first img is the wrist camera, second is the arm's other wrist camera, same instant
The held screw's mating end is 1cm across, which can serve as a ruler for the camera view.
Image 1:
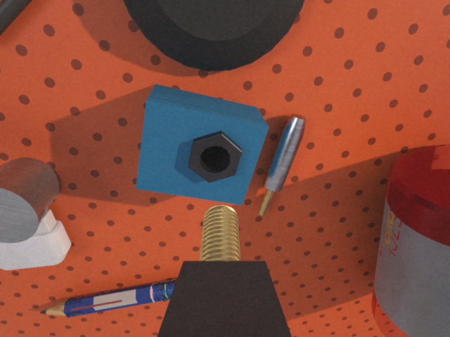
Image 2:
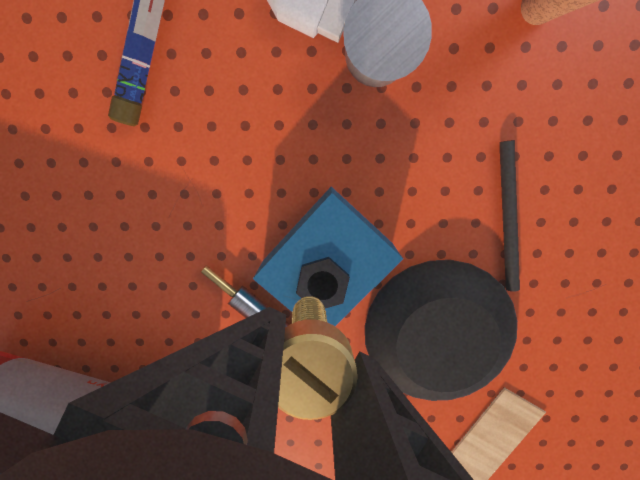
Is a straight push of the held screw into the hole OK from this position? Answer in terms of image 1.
Not yet. Tilt the held screw's tail end 5° to the right, pivoting on its tip. Move the held screw 4 mm toward the viewer. Then push it straight in.
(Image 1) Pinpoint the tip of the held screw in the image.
(220, 217)
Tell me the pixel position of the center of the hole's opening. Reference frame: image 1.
(215, 159)
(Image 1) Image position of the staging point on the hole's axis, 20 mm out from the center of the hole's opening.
(218, 189)
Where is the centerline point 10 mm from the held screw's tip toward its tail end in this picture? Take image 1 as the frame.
(220, 241)
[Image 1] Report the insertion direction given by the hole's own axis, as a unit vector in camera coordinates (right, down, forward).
[-0.08, -0.49, 0.87]
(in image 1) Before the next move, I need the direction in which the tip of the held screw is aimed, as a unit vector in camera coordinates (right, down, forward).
[0.00, -0.48, 0.88]
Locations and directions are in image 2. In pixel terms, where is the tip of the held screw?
(309, 311)
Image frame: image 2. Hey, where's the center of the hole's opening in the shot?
(322, 285)
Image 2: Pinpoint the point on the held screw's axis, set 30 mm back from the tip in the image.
(310, 357)
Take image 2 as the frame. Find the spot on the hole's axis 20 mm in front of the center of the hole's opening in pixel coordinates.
(322, 307)
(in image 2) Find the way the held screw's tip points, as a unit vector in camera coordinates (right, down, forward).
[-0.04, -0.17, 0.98]
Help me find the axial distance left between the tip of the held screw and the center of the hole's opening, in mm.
28 mm
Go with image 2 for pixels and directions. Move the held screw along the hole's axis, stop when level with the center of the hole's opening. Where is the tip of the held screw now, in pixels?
(312, 280)
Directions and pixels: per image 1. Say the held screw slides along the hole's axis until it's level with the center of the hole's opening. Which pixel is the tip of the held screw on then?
(215, 169)
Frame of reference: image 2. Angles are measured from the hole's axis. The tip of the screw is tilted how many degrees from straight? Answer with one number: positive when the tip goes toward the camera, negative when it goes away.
-4°
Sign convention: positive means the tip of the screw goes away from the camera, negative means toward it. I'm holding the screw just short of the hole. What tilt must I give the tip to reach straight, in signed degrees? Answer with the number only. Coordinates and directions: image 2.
-4
